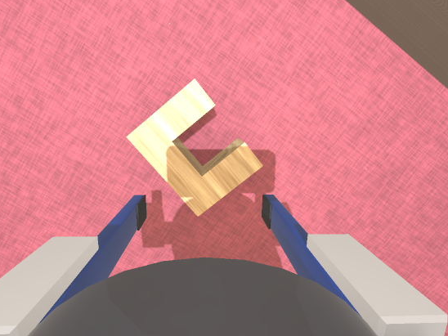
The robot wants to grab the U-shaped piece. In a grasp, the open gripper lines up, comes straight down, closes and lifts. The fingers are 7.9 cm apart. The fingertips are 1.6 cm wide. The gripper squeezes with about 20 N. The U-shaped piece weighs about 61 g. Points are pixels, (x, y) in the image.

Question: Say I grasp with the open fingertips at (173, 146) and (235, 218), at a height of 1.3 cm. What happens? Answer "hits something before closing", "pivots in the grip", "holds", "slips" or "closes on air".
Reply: hits something before closing
